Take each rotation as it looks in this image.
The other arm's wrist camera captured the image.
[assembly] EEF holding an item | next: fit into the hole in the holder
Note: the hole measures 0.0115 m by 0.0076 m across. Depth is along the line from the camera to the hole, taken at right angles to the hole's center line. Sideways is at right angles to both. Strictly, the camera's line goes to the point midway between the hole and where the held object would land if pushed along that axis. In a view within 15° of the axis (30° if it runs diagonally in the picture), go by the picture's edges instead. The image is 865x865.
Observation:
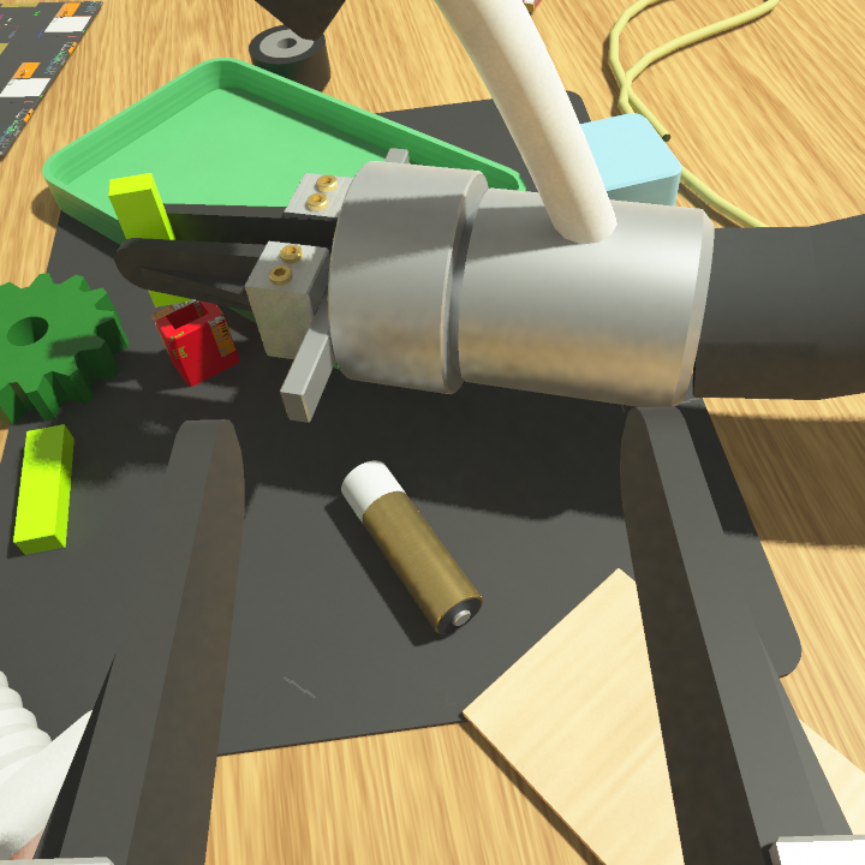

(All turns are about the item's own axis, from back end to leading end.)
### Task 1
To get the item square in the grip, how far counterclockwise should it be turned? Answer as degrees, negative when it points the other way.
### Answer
-25
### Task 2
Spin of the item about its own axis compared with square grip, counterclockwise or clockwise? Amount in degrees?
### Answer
Counterclockwise, 25°
